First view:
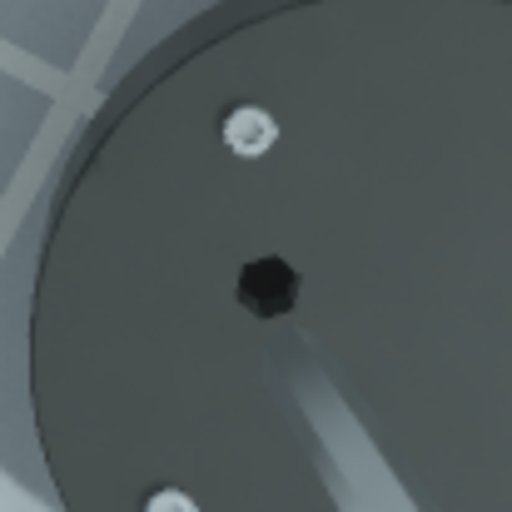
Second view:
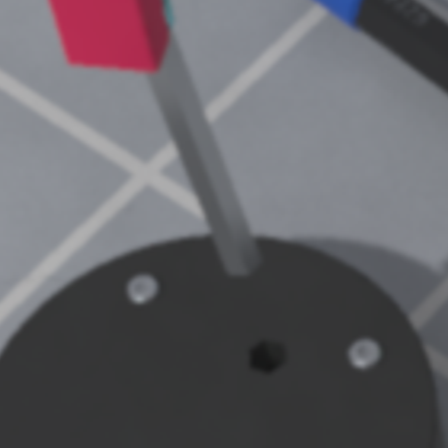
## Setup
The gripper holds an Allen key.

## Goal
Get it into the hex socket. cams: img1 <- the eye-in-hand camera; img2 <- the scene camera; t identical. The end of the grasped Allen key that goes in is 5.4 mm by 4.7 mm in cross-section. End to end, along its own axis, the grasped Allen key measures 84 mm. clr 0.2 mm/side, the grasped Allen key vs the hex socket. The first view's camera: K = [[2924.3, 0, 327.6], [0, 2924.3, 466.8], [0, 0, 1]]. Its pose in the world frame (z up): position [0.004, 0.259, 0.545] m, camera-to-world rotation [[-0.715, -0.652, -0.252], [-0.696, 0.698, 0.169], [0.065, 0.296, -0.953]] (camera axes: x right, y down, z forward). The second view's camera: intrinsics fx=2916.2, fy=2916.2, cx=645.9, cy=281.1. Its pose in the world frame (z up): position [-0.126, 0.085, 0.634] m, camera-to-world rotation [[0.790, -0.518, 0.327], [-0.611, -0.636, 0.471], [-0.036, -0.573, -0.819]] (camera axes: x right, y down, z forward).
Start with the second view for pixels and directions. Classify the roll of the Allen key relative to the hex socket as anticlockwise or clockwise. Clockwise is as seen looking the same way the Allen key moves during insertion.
anticlockwise
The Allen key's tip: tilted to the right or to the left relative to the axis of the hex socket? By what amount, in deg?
4 degrees right
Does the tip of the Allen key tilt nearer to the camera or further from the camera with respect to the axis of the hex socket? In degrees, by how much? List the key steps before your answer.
If it were straight, the Allen key would be seen about 37° from end-on
It's seen about 31° from end-on
Its back end leans 37 - 31 = 6° nearer to the camera, so its tip points further from the camera
=> 6 degrees further
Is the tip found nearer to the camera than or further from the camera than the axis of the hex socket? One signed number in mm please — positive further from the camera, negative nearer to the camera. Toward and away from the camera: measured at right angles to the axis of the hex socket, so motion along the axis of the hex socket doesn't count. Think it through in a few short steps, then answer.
The second view: tip at (242, 260), hex socket at (267, 356)
The first view: tip at (291, 357), hex socket at (268, 287)
Let g be the gap along the axis, d the offset away from the second view's camera, and s the offset to the right in the second view
s ≈ 0.0 mm
In the second view it looks 12.6 mm out along the axis: 0.57 g + 0.82 d = 12.6
In the first view it looks 0.7 mm across the axis (right is positive): -0.97 d - 0.24 s = 0.7
Solving: g = 23.1 mm, d = -0.7 mm
=> -0.7
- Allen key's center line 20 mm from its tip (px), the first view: (342, 437)
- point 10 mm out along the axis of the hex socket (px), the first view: (274, 317)
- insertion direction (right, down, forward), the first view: [-0.07, -0.30, 0.95]
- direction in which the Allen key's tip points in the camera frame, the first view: [-0.19, -0.31, 0.93]
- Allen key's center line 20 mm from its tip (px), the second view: (210, 181)
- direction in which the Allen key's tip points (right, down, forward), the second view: [0.07, 0.47, 0.88]
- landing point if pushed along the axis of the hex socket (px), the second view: (268, 360)
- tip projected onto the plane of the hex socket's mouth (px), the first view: (276, 284)
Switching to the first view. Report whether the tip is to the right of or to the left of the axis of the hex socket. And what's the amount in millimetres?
0.6 mm right
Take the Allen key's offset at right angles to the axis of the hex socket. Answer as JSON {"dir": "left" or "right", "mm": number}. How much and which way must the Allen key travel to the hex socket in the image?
{"dir": "left", "mm": 0.6}
